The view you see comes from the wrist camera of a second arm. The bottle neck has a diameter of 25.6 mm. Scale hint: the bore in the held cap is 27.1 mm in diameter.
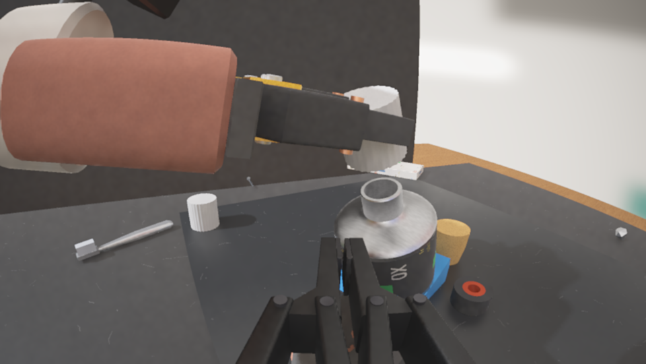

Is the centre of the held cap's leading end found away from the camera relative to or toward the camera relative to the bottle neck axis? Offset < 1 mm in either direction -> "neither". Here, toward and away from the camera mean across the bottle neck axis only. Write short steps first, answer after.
Leading end at [375, 153], bottle neck at [380, 188]
Gap along the axis ≈ 28.8 mm
Pushed straight on, it lands at [382, 198]
Its miss has a component of 9.5 px toward the camera
Scale that way ≈ 0.98 px/mm
Offset = 9.5 / 0.98 = 9.7 mm
=> toward

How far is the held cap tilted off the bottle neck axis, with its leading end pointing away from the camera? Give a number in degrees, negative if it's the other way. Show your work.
If it were straight, the held cap would be seen about 63° from end-on
It's seen about 59° from end-on
Its tail end leans 63 - 59 = 4° toward the camera, so its leading end points away from the camera
=> +4
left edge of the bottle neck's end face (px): [360, 191]
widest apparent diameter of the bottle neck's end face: 40 px
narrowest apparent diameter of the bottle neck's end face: 23 px
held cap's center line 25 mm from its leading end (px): [366, 110]
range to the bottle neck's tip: 17.5 cm
